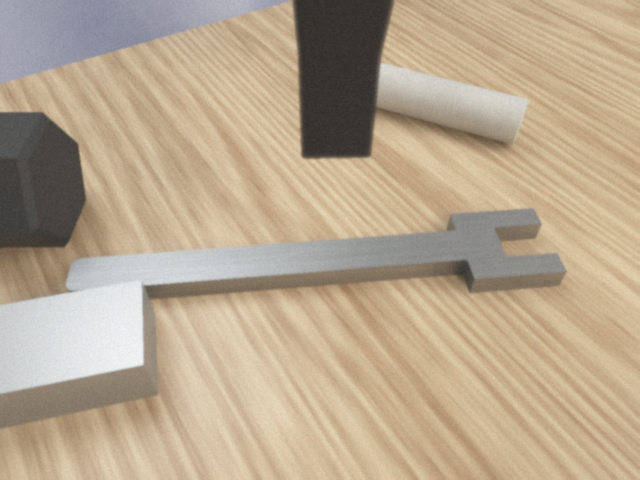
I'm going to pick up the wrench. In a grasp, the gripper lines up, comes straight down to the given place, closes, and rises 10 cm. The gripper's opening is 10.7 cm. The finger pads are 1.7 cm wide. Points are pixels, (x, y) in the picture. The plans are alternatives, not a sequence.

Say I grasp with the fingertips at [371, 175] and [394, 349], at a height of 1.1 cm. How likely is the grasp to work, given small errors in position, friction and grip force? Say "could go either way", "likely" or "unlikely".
could go either way

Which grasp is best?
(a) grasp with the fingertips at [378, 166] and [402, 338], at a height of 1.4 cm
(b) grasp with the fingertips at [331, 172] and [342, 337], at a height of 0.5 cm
(b)

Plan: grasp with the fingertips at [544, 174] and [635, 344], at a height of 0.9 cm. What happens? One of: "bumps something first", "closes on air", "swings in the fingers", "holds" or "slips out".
closes on air

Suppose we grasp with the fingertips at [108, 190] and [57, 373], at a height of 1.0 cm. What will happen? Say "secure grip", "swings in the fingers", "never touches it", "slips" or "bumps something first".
bumps something first
